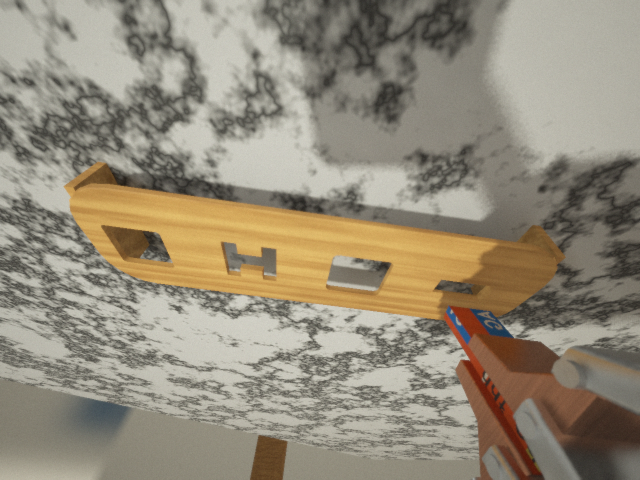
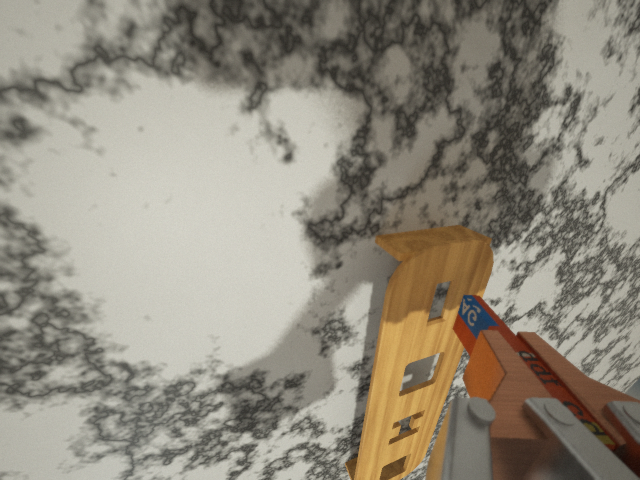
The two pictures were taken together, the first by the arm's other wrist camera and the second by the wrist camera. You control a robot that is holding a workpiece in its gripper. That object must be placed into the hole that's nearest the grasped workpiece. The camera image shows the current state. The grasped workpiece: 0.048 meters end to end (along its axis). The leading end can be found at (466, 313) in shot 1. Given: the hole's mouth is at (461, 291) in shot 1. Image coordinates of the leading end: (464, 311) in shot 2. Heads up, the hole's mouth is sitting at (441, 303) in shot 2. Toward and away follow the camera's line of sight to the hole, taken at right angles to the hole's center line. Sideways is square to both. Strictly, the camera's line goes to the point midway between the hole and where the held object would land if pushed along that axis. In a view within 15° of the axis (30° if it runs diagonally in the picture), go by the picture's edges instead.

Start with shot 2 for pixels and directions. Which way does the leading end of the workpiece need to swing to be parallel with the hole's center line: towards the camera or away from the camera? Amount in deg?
Towards, 17 degrees
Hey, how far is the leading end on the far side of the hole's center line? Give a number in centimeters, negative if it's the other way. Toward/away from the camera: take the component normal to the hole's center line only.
0.18
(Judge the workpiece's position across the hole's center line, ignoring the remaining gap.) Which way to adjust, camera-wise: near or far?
Near.
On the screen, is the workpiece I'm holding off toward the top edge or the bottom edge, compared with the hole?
top
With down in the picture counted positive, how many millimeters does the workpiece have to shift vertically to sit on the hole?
2.9 mm
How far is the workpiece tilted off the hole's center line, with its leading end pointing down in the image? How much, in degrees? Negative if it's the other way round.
-13
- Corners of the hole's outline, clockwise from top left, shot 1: (442, 281), (491, 288), (478, 299), (432, 293)
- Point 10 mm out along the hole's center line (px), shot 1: (470, 314)
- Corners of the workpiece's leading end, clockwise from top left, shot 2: (463, 295), (476, 295), (465, 327), (453, 326)
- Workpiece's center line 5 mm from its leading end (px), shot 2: (471, 321)
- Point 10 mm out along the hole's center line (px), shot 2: (462, 320)
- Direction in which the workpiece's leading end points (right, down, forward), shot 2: [0.02, -0.40, 0.92]
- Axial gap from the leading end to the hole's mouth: 0.75 cm
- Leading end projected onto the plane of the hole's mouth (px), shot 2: (448, 299)
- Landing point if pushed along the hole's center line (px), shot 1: (459, 295)
